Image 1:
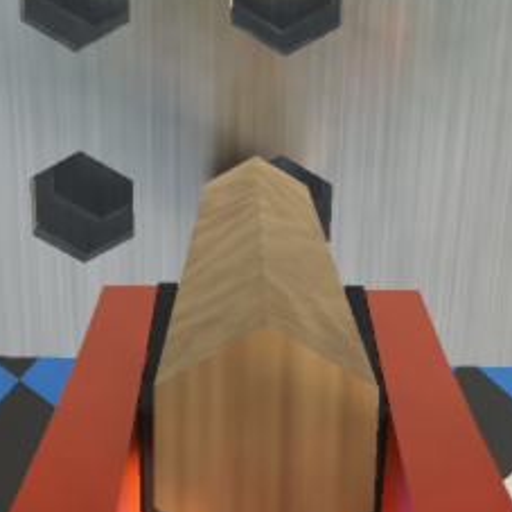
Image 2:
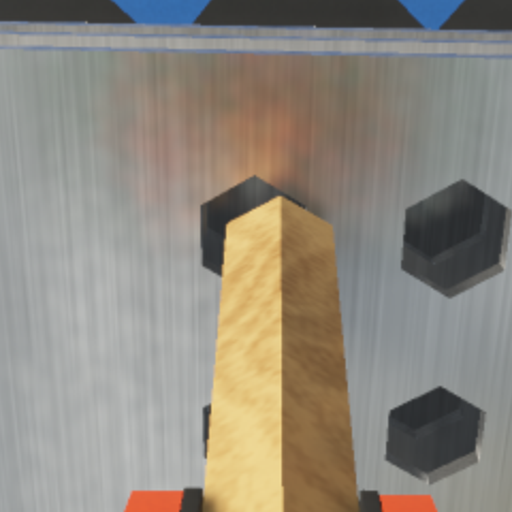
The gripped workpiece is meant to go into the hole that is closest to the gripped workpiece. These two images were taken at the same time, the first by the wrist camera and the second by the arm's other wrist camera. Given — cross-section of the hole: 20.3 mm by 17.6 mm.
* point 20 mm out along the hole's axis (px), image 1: (282, 255)

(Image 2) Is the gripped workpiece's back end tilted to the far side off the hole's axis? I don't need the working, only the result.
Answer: yes

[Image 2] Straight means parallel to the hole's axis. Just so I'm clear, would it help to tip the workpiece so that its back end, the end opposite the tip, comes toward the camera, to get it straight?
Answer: Yes
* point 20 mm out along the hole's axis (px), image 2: (252, 274)
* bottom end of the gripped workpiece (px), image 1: (255, 214)
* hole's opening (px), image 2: (253, 236)
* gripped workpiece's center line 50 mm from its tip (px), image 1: (258, 284)
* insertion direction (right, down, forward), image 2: [0.01, -0.49, 0.87]
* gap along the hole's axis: 4.9 mm

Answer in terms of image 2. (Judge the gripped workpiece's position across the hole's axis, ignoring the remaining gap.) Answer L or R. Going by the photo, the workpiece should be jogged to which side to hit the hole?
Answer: L

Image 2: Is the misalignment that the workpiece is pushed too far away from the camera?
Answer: Yes
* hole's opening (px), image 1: (279, 212)
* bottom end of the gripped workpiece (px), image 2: (279, 252)
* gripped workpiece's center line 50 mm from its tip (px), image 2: (279, 431)

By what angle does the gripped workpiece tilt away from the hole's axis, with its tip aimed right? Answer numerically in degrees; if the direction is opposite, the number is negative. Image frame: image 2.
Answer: 0

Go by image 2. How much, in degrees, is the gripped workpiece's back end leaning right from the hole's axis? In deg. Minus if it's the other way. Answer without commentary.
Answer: 0
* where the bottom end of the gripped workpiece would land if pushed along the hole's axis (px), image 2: (278, 244)
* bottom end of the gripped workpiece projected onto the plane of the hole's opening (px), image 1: (255, 205)
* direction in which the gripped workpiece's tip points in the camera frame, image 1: [0.01, -0.23, 0.97]
